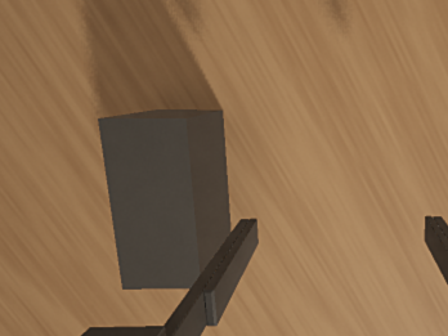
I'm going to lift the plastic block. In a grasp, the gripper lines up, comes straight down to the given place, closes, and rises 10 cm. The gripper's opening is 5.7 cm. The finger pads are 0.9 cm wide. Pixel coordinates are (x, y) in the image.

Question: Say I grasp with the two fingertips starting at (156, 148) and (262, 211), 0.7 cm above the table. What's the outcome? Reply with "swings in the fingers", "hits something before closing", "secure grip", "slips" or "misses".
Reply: hits something before closing
